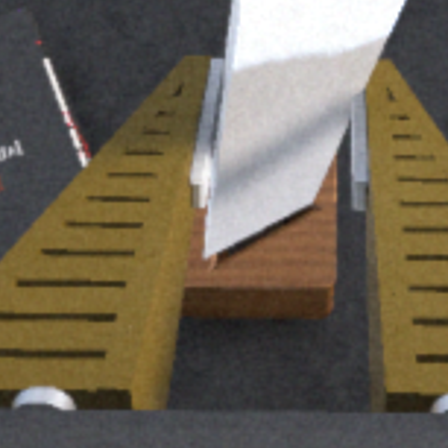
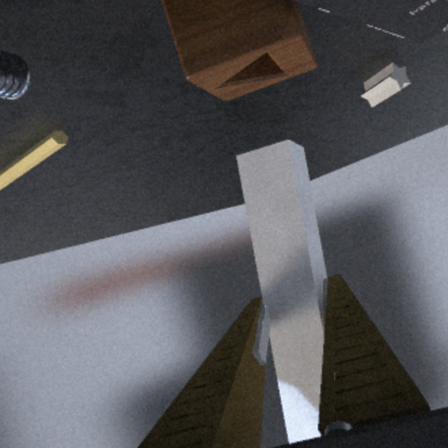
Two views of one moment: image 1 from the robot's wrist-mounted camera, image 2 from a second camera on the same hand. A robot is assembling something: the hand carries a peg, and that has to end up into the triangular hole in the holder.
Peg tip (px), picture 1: (243, 198)
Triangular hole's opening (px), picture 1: (251, 207)
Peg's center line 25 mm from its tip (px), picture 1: (255, 152)
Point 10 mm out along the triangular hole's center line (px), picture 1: (248, 193)
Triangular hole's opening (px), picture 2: (257, 72)
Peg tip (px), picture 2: (276, 147)
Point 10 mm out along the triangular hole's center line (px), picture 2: (266, 102)
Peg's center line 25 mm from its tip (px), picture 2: (290, 227)
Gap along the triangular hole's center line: 26.0 mm
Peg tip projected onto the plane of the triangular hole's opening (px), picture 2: (251, 68)
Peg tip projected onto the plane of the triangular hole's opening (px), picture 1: (251, 234)
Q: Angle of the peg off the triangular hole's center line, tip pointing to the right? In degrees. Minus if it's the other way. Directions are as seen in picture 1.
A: -7.4
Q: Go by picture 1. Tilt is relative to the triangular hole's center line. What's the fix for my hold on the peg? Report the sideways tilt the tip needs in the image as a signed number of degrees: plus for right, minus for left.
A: 7.4°
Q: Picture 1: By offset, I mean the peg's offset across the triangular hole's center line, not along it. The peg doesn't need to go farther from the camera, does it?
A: Yes, it does.
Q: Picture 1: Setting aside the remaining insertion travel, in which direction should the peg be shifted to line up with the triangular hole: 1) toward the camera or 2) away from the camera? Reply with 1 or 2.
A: 2
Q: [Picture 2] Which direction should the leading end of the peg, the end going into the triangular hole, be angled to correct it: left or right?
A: left
